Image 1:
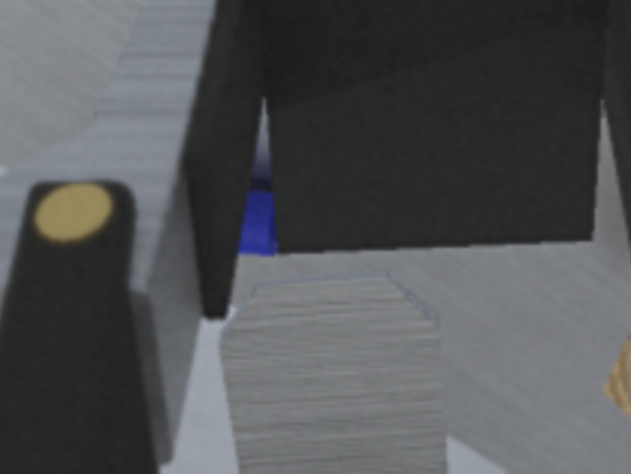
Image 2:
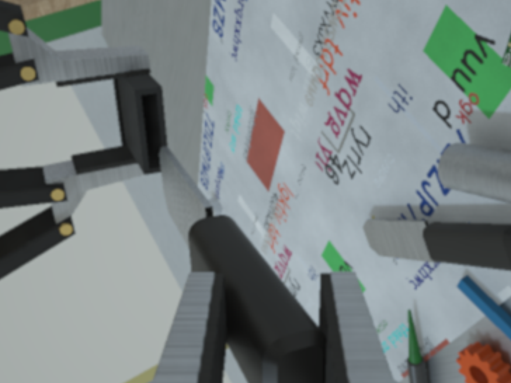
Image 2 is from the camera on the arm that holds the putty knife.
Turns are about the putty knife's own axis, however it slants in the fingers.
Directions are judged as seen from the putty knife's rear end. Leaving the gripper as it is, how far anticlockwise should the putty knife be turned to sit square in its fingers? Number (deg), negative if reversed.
-1

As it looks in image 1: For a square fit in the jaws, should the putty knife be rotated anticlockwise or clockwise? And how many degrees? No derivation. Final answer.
Anticlockwise, 1°

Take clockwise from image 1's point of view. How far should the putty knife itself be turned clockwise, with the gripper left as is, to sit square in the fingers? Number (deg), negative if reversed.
-1
